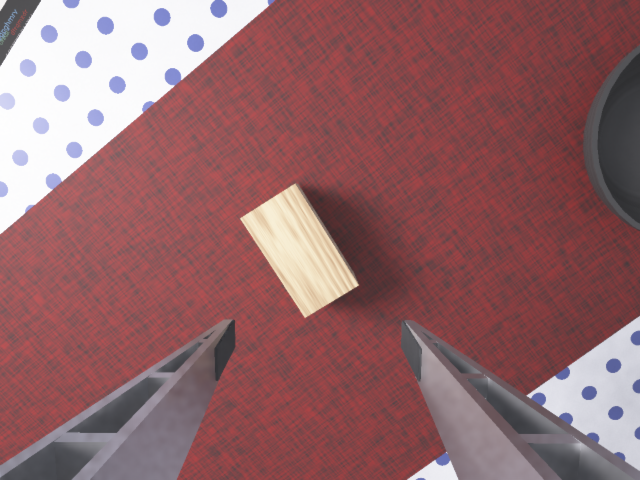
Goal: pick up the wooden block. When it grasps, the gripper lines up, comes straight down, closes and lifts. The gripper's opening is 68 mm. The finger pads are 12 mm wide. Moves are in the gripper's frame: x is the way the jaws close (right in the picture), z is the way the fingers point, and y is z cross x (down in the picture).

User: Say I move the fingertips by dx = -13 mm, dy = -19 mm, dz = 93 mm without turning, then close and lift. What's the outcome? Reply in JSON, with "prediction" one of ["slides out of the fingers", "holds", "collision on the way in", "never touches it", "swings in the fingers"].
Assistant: {"prediction": "holds"}

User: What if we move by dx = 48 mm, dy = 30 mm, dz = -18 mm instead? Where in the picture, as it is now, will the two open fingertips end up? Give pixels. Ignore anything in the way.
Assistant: (356, 429) and (536, 429)

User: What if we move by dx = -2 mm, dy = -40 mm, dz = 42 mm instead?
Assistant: (245, 226) and (381, 226)
